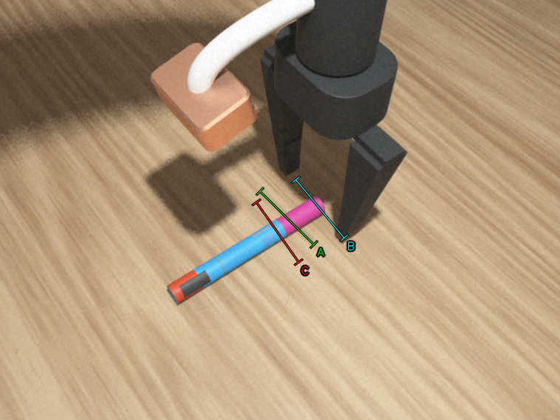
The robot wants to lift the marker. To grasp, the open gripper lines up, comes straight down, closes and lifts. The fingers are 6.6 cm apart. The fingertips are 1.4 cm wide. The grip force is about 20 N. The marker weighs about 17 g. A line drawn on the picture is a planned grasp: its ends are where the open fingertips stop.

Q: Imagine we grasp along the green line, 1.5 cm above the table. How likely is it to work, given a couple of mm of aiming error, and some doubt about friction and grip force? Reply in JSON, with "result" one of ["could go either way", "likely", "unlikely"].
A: {"result": "unlikely"}
